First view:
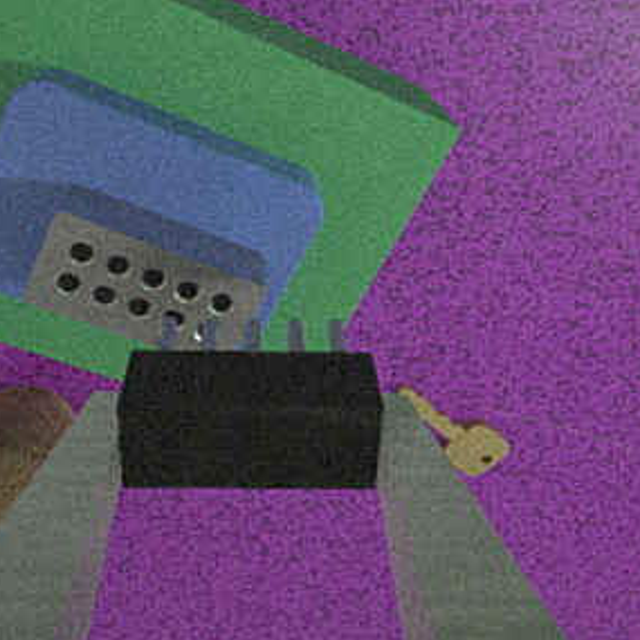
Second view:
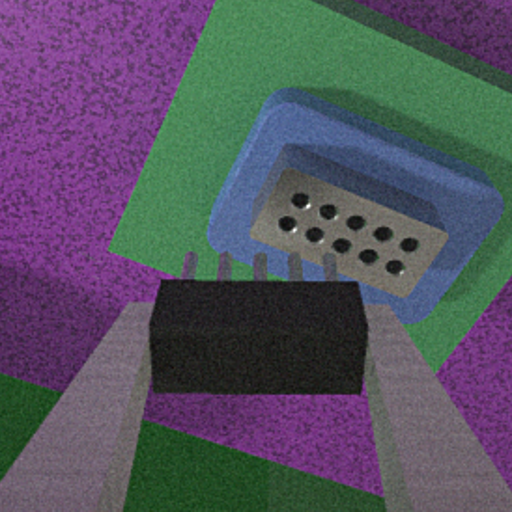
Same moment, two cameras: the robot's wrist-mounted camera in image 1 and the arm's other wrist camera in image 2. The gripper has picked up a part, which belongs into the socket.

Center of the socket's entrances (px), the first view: [145, 294]
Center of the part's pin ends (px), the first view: [252, 341]
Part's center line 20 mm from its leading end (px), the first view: [250, 425]
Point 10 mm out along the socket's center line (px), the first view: [138, 325]
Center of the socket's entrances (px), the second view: [348, 235]
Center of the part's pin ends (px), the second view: [260, 271]
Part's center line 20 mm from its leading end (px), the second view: [258, 342]
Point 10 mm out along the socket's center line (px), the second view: [353, 262]
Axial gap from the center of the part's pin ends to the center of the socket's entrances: 15 mm
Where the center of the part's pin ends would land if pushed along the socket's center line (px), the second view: [262, 231]
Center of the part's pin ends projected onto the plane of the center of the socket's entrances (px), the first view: [250, 295]
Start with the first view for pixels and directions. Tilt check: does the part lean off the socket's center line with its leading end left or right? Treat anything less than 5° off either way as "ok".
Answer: ok
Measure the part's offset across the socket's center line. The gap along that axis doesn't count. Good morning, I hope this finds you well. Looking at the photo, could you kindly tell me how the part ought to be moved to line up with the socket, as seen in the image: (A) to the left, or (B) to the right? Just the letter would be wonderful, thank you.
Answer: A
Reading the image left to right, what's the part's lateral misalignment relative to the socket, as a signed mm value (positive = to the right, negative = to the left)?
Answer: +23 mm
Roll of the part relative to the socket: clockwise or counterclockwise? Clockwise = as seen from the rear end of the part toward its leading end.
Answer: Counterclockwise
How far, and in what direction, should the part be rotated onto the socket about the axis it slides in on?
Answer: 24 degrees clockwise
